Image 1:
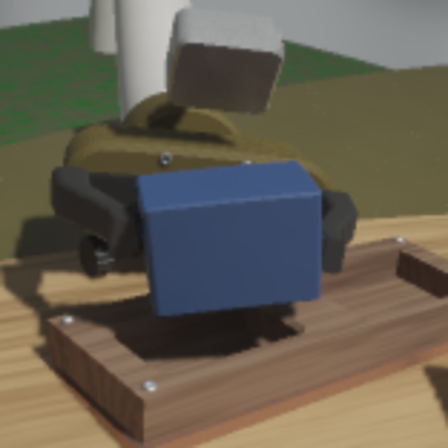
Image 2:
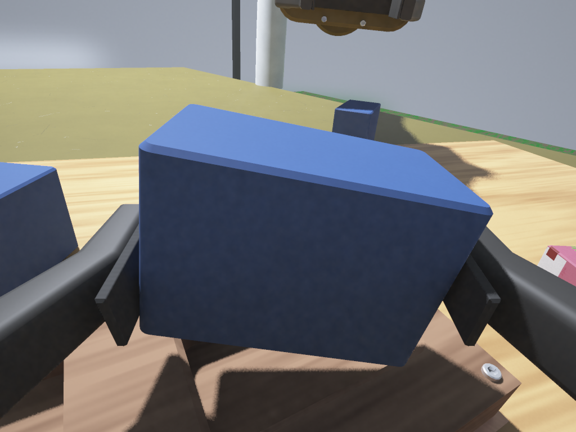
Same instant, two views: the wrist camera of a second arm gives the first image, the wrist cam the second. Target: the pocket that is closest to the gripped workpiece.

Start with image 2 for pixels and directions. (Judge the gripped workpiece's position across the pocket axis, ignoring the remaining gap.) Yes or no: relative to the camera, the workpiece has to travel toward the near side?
No

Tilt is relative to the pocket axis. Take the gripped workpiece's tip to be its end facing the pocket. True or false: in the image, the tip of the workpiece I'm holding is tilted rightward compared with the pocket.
False

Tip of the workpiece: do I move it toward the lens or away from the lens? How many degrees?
Away from the lens, 4°

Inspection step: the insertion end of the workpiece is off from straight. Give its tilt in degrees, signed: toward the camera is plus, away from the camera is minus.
4°

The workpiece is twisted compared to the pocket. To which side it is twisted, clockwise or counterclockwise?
Clockwise

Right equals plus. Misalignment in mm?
-7.5 mm

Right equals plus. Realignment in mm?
7.5 mm

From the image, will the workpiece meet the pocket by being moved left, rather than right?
No
